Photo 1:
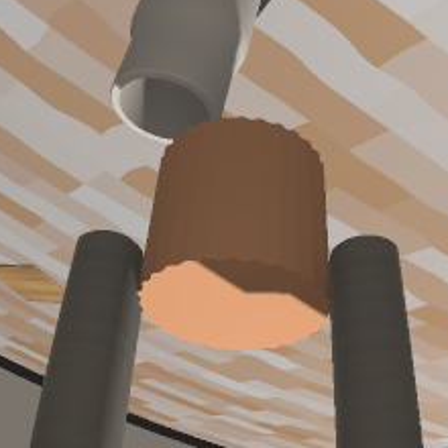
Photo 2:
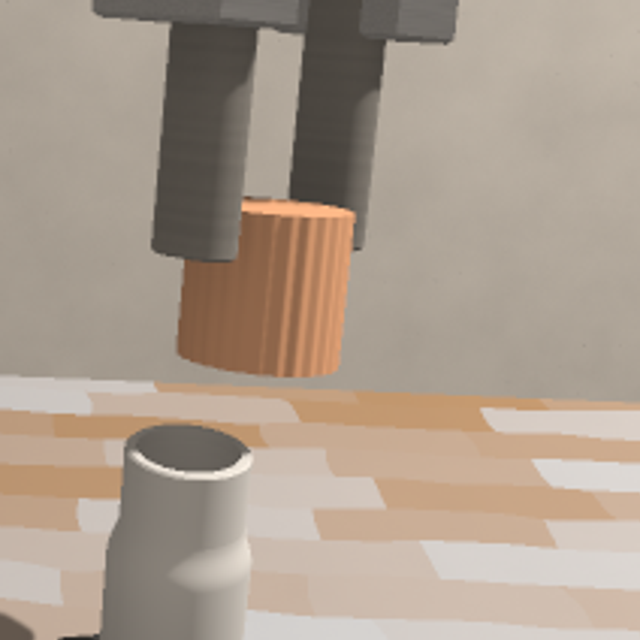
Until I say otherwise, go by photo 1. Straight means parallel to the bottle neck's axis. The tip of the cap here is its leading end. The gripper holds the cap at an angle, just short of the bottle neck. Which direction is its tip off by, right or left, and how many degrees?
Left, 6 degrees

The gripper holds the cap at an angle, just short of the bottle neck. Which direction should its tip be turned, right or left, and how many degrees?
Right, 6 degrees

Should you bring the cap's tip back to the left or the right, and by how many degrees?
The right, 6°

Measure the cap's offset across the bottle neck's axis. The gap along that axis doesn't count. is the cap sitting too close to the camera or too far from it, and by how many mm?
too close to the camera, 5 mm

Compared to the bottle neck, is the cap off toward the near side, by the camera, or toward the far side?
Toward the near side, 5 mm.

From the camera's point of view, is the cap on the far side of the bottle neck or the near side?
The near side

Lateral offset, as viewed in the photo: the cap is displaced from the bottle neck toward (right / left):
Right

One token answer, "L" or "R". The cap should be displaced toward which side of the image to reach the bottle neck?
L

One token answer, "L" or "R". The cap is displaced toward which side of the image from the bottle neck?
R

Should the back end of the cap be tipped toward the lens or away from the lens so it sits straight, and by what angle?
Away from the lens, 8°

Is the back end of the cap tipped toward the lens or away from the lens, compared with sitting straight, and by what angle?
Toward the lens, 8°

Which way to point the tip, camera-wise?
Toward the camera.
